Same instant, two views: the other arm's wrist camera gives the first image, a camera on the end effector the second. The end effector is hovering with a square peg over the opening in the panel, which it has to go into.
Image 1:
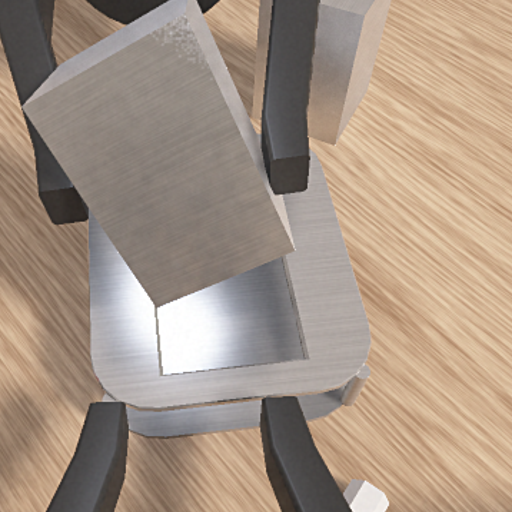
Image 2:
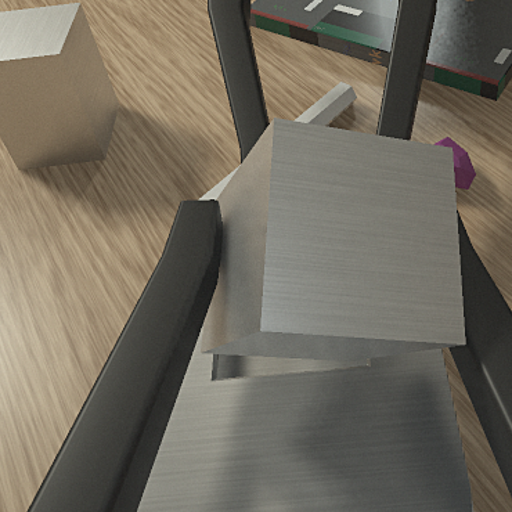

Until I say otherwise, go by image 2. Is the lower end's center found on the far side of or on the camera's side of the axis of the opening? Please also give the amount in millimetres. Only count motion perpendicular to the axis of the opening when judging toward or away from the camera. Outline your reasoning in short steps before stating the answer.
Image 2: lower end at (281, 279), opening at (289, 303)
Image 1: lower end at (222, 243), opening at (224, 304)
Let g be the gap along the axis, d the offset away from image 2's camera, and s the offset to the right in image 2
s ≈ -1.0 mm
In image 2 it looks 6.7 mm out along the axis: 0.55 g + 0.84 d = 6.7
In image 1 it looks 17.2 mm out along the axis: 0.52 g - 0.81 d - 0.27 s = 17.2
Solving: g = 22.3 mm, d = -6.6 mm
Final answer: Camera's side, 6.6 mm
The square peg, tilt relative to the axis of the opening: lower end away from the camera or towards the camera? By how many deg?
Away, 30°
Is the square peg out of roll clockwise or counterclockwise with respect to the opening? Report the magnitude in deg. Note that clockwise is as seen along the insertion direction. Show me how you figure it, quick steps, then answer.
Across its lower end, its midline runs from (276, 357) to (284, 208)
Matched to the opening, that would run from (278, 357) to (283, 208)
So it's rolled about 1° clockwise
Final answer: Clockwise, 1°
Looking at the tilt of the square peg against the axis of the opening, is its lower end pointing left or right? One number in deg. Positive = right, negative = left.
-18
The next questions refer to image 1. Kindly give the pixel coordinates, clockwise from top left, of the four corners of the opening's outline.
(152, 256), (279, 243), (305, 356), (162, 373)
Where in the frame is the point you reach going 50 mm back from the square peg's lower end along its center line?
(132, 79)
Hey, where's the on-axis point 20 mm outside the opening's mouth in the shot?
(225, 267)
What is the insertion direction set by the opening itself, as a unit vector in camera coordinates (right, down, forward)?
[0.03, 0.50, 0.87]
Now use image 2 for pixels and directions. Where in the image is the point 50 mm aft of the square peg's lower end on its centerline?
(349, 239)
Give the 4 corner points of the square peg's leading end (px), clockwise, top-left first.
(216, 199), (349, 216), (348, 361), (200, 353)
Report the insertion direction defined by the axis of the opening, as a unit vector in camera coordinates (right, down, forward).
[0.09, 0.76, 0.65]
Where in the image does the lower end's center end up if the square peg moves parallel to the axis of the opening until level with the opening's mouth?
(290, 323)
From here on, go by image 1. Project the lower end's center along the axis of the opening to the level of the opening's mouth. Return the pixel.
(221, 286)
